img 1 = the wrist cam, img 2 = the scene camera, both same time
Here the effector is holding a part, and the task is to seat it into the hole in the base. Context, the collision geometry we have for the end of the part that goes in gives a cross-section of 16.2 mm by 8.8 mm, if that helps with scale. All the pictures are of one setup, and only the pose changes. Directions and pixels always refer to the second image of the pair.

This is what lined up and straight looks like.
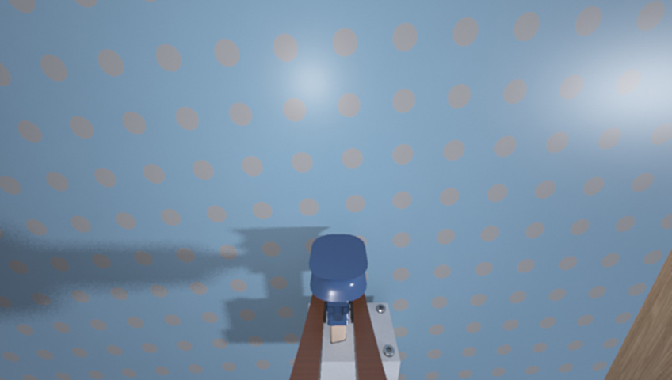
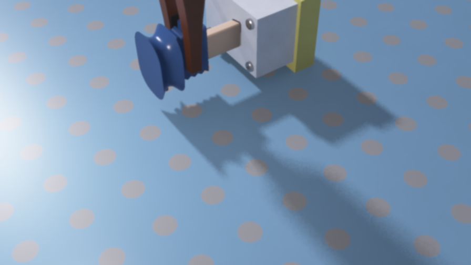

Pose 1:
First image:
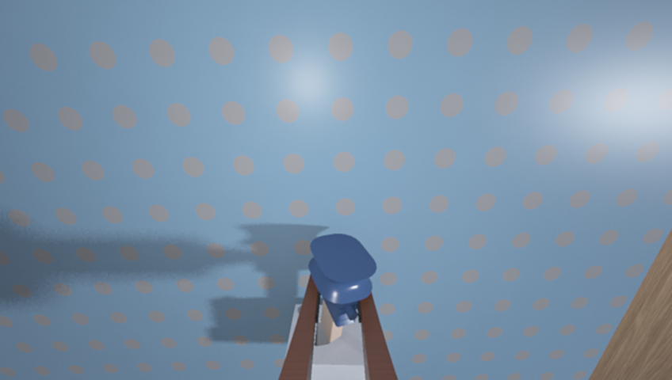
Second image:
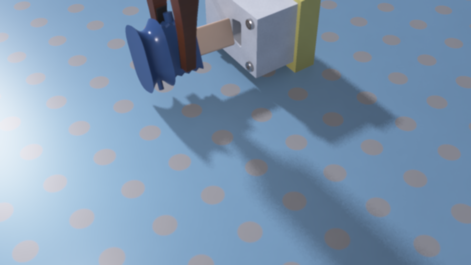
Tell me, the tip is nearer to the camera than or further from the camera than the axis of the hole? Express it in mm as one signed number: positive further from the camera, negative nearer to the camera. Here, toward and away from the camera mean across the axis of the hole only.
4
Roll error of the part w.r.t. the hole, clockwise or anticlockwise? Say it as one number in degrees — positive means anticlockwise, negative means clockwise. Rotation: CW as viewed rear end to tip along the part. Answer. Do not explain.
24
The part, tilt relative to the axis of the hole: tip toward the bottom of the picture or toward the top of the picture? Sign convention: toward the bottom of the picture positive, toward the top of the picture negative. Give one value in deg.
3
